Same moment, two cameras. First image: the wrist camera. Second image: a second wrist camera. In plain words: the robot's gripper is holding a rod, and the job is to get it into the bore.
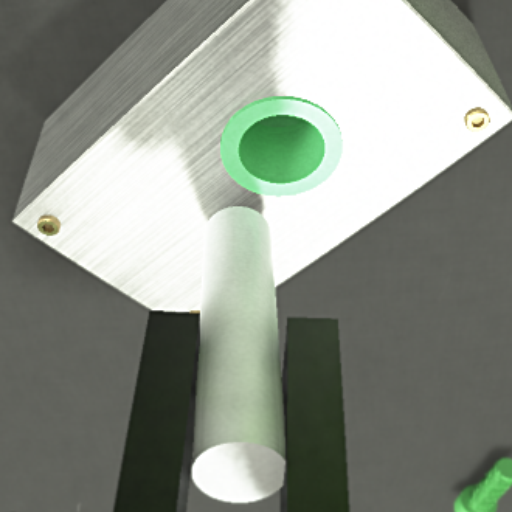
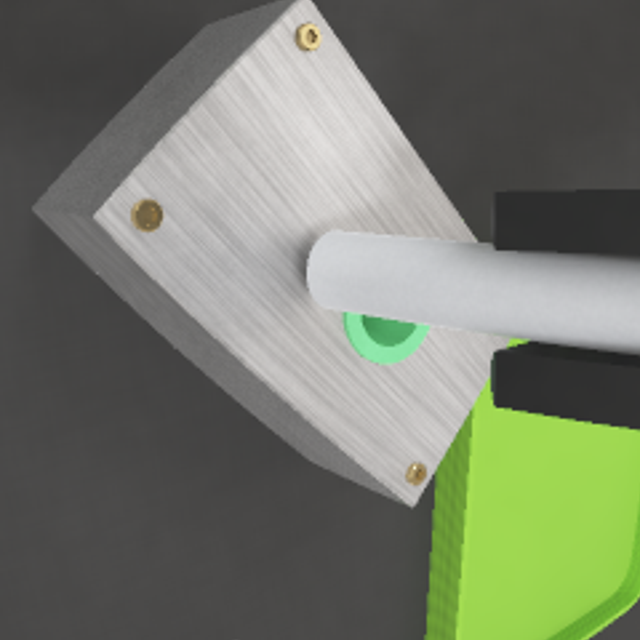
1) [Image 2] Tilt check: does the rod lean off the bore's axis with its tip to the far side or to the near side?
near side

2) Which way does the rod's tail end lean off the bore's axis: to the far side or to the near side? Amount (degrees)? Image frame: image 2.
11 degrees to the far side

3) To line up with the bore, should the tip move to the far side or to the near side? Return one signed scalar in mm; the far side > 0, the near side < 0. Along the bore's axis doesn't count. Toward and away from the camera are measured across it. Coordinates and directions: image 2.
17.9

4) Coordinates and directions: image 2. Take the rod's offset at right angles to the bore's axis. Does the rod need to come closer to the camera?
No.

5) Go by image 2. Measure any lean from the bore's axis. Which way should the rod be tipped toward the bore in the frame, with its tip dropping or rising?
rising

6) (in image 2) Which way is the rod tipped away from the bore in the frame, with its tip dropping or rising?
dropping
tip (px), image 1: [237, 234]
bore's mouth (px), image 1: [281, 150]
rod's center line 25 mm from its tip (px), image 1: [238, 320]
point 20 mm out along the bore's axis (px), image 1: [286, 228]
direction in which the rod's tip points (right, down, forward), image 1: [0.00, -0.43, 0.90]
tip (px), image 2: [333, 269]
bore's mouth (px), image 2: [393, 304]
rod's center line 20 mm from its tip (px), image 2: [440, 283]
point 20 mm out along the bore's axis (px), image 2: [479, 320]
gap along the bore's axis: 4.1 mm
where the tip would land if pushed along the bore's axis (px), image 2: [318, 267]
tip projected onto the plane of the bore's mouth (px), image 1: [237, 219]

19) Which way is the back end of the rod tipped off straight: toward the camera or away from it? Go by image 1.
The back end is tipped toward the camera.
